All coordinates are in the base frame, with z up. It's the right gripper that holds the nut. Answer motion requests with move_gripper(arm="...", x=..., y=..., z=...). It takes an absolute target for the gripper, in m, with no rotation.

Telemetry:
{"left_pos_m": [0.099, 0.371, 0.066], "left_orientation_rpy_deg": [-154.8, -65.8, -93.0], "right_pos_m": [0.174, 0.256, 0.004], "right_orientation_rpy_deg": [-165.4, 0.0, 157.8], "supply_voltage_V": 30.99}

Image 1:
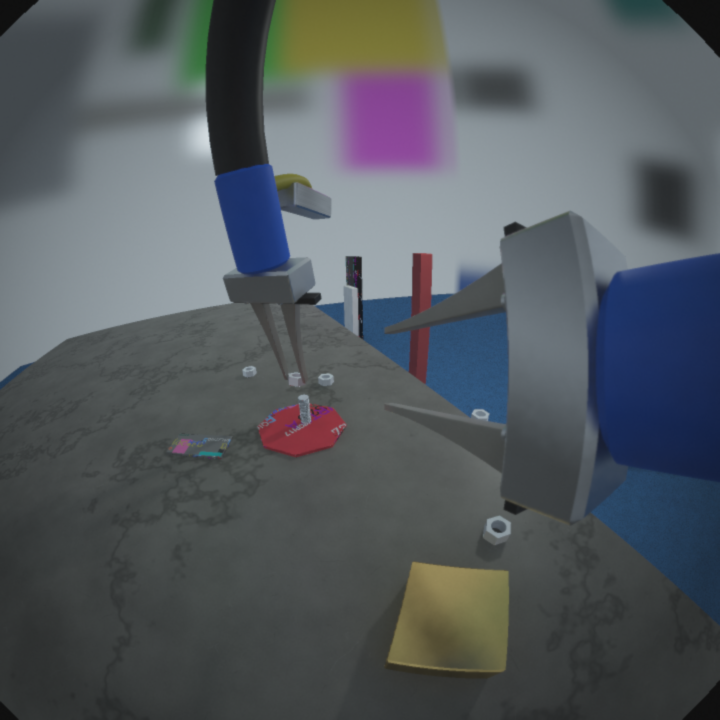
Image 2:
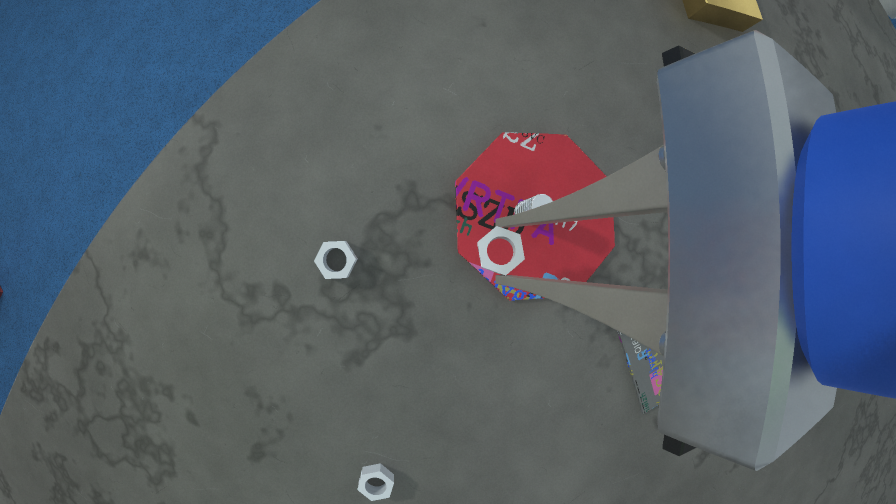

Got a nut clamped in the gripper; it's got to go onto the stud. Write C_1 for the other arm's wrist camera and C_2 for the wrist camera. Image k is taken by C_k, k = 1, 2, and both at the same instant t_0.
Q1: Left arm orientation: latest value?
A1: [-154.8, -65.8, -93.0]
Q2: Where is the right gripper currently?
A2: [0.174, 0.256, 0.004]
